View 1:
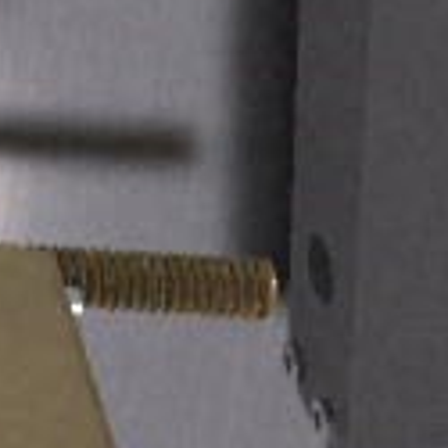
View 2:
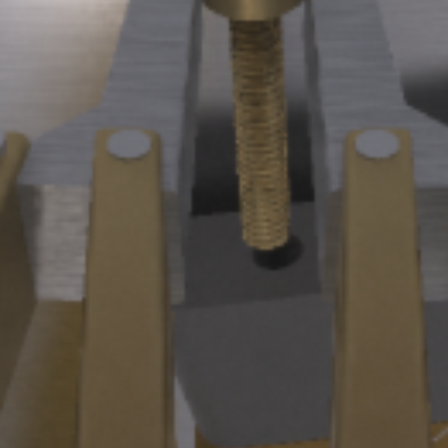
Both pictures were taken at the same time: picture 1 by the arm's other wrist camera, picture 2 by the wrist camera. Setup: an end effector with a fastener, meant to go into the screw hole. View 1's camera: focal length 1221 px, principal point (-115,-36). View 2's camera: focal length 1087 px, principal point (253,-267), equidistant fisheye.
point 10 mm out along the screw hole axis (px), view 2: (266,211)
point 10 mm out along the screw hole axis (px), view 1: (241,274)
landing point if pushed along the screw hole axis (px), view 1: (328,286)

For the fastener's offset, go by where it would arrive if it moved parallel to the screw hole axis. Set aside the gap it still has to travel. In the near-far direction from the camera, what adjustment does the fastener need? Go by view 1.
Move it farther from the camera.

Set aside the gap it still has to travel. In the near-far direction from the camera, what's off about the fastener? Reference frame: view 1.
It's too near the camera.
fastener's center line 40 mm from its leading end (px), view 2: (256,41)
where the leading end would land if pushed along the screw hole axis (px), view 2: (274,263)
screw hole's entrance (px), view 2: (277,250)
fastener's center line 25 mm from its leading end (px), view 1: (68,277)
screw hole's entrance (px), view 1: (320,268)
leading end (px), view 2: (266,234)

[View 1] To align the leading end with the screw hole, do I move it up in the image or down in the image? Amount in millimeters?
up, 2.2 mm

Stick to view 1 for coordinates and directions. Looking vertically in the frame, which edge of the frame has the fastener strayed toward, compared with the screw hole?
The bottom edge

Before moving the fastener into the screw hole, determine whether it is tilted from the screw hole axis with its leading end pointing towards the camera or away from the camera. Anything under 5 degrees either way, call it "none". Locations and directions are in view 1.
none

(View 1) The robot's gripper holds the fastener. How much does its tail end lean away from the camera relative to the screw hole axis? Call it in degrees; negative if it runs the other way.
-4
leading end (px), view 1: (268,290)

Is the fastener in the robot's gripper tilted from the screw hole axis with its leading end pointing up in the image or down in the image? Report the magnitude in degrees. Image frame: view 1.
down, 8 degrees

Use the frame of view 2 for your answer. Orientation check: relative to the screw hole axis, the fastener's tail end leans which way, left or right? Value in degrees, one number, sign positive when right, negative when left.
8

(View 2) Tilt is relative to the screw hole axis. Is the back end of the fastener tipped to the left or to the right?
right
